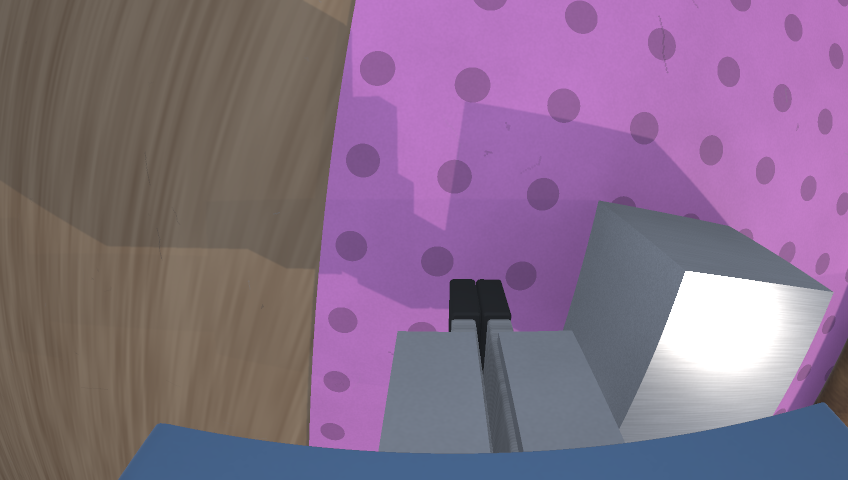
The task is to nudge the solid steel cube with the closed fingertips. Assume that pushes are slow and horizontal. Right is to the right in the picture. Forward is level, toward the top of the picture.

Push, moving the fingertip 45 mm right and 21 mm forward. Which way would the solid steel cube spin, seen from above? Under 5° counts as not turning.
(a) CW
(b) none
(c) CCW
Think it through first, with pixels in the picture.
The push goes from (473, 317) to (643, 245).
In the picture, it goes mostly right.
The center of mass is at (683, 327). Projected to the push's height, it's at (666, 309).
The push's line passes above the center of mass.
Pushing right, above the center of mass, turns it clockwise.
Answer: a

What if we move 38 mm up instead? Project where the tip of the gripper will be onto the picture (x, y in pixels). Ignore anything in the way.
(486, 413)

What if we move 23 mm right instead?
(558, 316)

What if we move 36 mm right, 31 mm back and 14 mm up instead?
(592, 431)

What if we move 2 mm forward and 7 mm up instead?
(475, 322)
